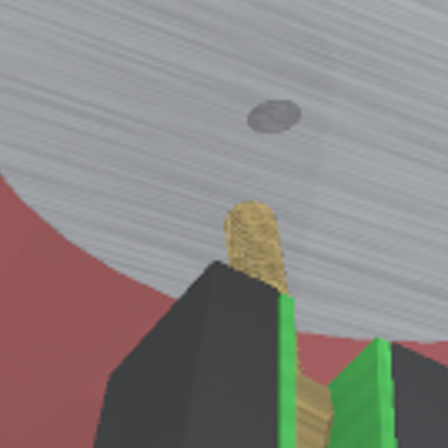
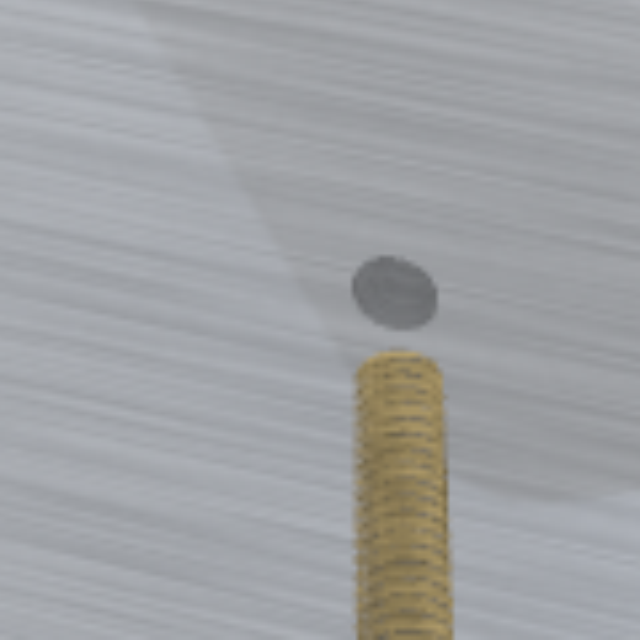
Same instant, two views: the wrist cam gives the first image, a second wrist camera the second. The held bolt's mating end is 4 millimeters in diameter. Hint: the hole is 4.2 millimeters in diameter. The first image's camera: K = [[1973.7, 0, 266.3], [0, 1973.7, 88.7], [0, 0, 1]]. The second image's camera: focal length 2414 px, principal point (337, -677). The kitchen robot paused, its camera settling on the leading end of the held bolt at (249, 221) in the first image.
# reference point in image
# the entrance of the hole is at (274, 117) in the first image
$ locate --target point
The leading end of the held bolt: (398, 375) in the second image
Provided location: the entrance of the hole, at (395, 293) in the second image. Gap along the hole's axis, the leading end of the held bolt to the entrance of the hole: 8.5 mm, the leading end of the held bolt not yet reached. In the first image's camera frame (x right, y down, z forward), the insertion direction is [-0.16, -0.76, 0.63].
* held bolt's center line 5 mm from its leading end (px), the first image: (256, 261)
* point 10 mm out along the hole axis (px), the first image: (296, 221)
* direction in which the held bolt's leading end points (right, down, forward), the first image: [-0.10, -0.52, 0.85]
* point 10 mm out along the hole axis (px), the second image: (347, 446)
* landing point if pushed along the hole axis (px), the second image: (435, 249)
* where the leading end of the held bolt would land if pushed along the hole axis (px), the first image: (232, 133)

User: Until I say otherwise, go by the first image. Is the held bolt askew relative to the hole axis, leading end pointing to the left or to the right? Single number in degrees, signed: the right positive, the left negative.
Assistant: 1

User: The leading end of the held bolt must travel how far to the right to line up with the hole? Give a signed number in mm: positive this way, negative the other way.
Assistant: 3.4

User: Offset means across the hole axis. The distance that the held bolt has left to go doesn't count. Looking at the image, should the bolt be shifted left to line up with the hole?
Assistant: No

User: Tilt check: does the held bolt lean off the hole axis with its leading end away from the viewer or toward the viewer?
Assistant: away

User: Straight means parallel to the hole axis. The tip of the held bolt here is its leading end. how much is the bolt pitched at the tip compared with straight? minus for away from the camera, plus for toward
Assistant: -19°

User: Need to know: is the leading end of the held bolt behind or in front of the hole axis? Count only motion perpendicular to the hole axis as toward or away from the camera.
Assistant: behind

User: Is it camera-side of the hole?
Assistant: No.

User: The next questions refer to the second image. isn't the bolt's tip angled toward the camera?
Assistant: yes

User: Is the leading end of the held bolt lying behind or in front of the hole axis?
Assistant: in front
